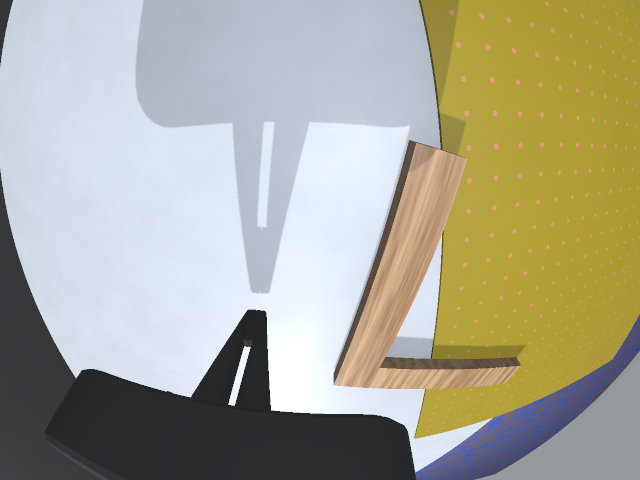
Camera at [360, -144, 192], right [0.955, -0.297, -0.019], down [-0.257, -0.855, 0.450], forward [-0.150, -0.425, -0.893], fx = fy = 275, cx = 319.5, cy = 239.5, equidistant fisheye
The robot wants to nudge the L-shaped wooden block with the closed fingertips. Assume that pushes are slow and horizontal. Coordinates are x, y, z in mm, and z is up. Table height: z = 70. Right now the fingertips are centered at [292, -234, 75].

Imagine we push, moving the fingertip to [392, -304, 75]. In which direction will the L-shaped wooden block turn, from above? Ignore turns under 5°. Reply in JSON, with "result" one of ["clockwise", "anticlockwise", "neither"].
{"result": "anticlockwise"}
